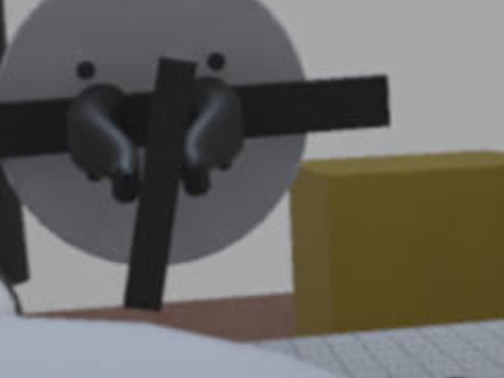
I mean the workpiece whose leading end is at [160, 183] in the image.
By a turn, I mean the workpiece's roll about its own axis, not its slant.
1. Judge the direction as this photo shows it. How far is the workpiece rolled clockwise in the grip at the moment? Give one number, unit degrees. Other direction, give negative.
13
